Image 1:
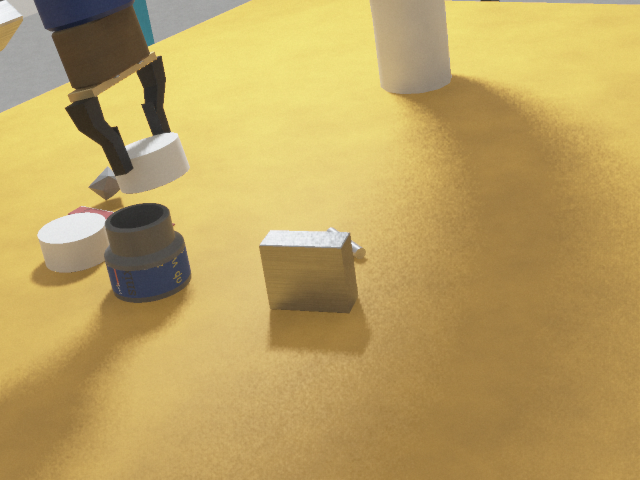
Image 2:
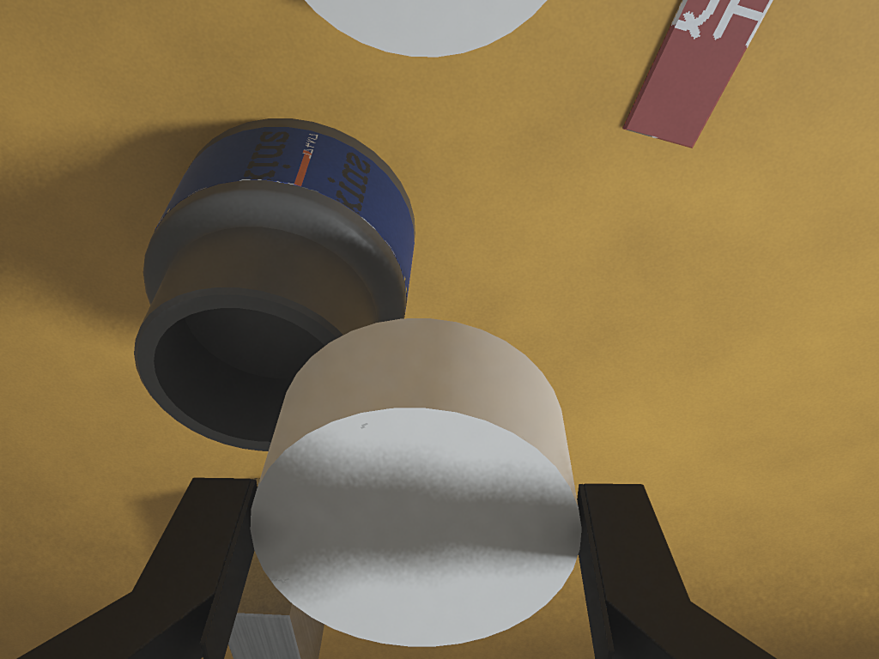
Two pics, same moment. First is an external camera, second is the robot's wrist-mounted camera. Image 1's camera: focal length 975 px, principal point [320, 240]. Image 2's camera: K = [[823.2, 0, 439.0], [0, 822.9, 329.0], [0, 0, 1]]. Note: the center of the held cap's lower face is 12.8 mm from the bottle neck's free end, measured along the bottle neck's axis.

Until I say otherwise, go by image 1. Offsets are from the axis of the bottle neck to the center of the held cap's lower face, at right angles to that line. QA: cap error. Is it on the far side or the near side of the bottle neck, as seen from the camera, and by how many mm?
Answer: Far side, 28.9 mm
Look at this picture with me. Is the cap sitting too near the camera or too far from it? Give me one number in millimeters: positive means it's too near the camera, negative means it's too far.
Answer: -28.9 mm
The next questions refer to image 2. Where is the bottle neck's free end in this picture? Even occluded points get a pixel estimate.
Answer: [250, 380]
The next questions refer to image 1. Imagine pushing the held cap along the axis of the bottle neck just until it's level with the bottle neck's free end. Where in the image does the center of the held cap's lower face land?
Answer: [159, 195]
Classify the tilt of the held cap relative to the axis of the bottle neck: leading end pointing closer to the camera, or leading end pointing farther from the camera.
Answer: closer
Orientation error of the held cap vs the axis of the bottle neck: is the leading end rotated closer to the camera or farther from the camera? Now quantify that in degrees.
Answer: 7° closer
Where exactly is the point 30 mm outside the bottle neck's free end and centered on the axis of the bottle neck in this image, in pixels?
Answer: [127, 176]
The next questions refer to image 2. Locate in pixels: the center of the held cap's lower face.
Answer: [421, 438]
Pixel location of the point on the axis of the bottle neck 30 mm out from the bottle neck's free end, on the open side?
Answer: [209, 509]
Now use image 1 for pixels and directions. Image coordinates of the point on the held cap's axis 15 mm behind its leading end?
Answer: [148, 159]
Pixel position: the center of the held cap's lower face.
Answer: [155, 178]
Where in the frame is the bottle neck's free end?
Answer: [136, 216]
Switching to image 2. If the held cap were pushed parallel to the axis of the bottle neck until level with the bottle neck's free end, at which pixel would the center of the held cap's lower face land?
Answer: [426, 387]
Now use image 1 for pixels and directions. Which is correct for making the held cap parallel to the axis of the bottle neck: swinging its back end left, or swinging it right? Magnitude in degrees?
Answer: 8° right
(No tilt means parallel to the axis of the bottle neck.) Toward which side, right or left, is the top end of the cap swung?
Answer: left
